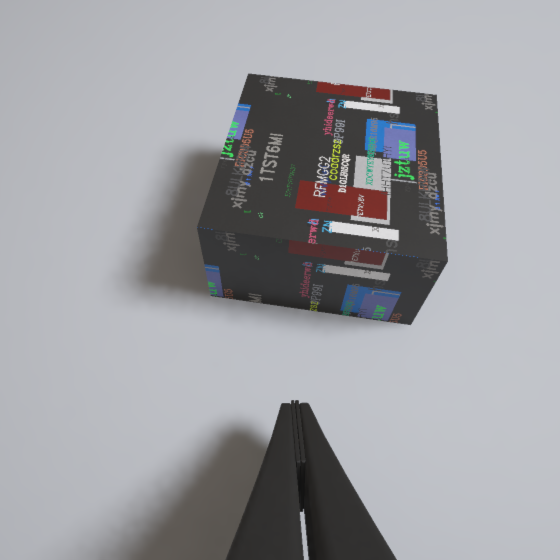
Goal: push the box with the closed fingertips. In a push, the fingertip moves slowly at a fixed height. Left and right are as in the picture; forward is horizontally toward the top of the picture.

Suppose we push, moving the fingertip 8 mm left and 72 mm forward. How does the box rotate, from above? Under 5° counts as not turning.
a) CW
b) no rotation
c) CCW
a

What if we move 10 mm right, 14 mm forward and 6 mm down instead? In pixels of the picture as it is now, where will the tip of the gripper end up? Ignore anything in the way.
(322, 386)

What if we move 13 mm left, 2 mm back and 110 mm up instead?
(220, 122)

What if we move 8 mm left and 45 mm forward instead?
(271, 295)

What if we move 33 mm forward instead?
(292, 327)

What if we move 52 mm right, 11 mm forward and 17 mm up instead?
(474, 371)
